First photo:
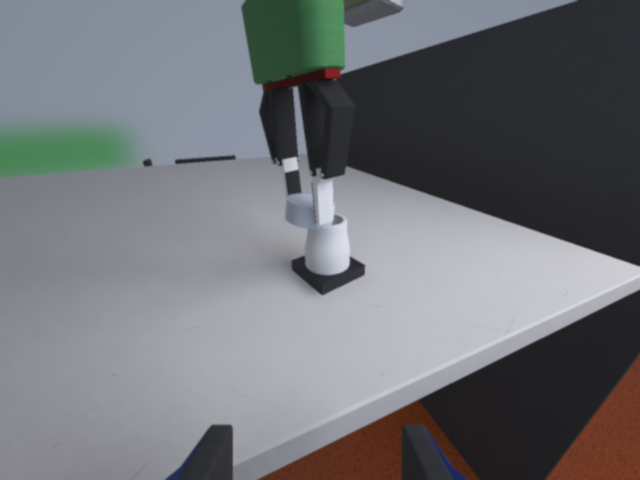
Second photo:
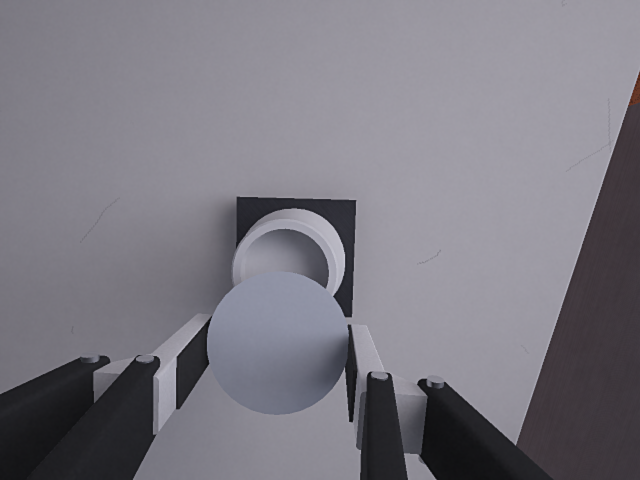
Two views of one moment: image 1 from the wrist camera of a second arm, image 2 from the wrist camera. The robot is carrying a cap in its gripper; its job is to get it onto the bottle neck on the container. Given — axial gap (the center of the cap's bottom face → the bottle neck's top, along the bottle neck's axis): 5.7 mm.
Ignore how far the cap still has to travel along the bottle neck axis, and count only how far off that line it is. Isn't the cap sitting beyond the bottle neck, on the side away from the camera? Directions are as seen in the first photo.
No
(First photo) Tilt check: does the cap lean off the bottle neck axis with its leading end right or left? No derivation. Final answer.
Left
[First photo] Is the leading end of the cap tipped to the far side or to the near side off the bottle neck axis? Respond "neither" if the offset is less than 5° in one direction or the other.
neither
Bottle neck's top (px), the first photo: (326, 219)
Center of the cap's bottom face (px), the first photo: (308, 219)
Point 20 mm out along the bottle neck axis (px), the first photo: (326, 202)
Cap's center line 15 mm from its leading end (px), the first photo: (310, 206)
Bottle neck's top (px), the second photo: (284, 273)
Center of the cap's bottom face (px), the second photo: (280, 333)
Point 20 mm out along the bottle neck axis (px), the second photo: (279, 281)
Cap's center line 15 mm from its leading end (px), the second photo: (279, 339)
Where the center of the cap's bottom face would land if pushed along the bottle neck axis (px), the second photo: (281, 330)
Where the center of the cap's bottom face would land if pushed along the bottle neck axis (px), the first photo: (308, 224)
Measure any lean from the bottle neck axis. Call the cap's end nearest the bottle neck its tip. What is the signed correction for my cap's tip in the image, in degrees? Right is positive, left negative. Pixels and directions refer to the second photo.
5°
